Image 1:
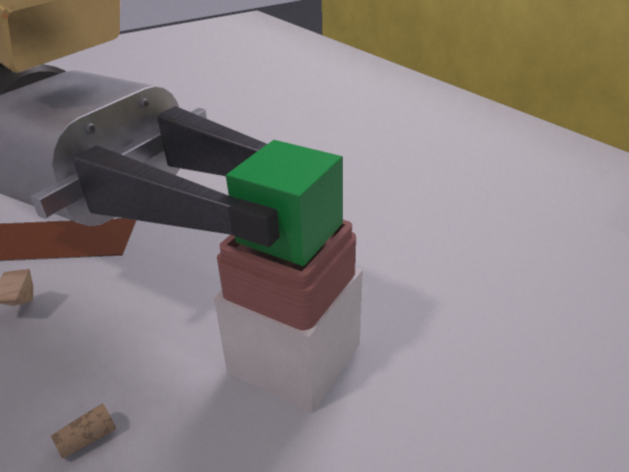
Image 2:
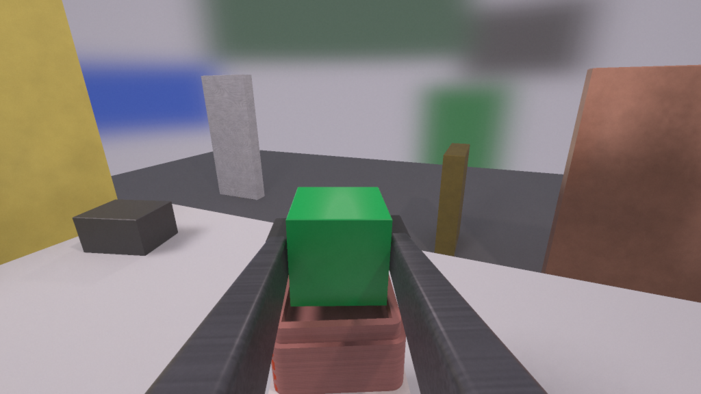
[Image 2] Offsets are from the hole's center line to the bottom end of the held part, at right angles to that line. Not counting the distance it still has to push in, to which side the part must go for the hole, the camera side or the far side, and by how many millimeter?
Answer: To the camera side, 2.3 mm.
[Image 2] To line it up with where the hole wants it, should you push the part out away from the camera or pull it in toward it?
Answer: Pull in
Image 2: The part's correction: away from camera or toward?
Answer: Toward the camera.
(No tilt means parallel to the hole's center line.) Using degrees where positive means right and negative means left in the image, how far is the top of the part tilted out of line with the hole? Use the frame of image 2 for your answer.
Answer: 2°
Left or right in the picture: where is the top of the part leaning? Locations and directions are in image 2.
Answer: Right
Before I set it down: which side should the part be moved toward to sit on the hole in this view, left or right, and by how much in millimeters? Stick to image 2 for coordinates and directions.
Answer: Left, 0.7 millimeters
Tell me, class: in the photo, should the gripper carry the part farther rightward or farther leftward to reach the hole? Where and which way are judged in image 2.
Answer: It should carry it farther leftward.
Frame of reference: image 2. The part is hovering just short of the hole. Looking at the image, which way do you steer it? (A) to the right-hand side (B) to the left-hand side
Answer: B
